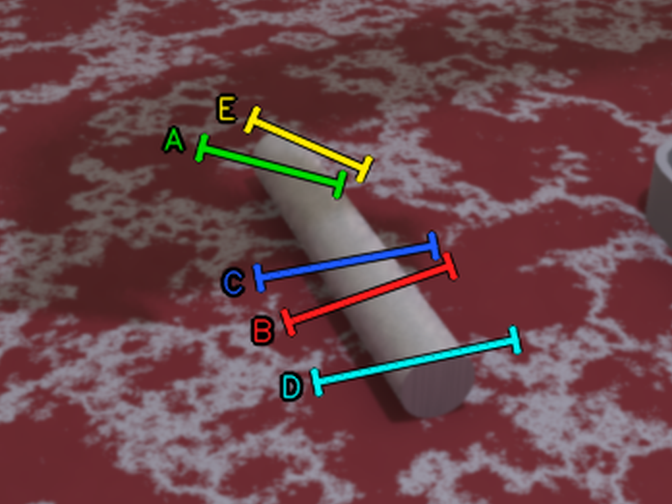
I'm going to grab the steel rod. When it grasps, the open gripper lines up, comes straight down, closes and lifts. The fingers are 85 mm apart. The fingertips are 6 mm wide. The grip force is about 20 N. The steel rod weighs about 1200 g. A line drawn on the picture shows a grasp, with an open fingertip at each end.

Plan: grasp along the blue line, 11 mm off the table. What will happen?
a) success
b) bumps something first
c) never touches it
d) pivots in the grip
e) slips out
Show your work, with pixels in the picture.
Open fingertips: (259, 278) and (433, 245)
Way in: clear.
The fingers overlap it by 20 mm from their tips.
Width at the pads: 30 mm
Once gripped, the pads press on it head-on.
Weight: about 1200 g
Center of mass: (346, 252), 1 mm horizontally from the middle of where it's gripped
The pads can hold that.
Answer: a
